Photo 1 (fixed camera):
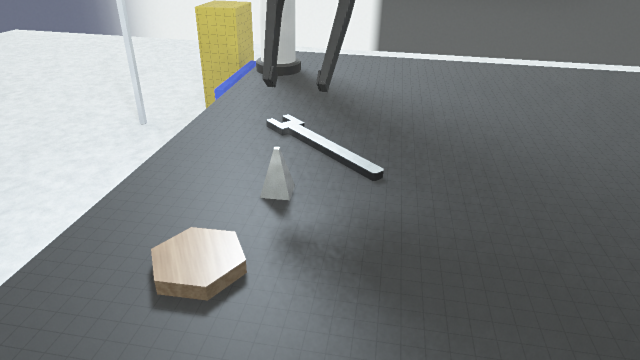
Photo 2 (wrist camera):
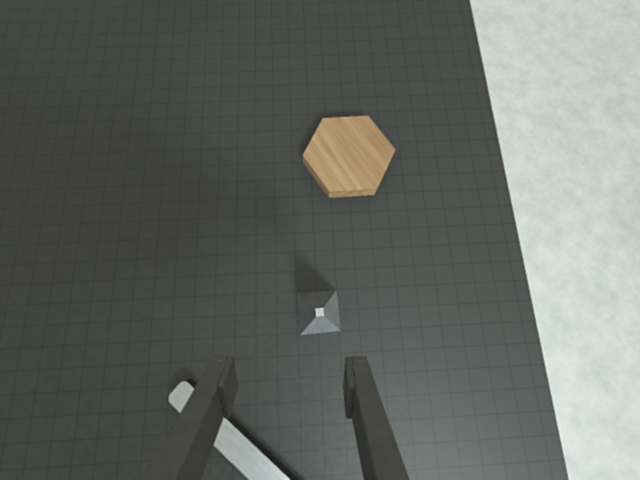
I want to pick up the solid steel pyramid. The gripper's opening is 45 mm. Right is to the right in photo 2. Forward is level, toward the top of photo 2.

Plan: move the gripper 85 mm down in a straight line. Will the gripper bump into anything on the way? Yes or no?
No
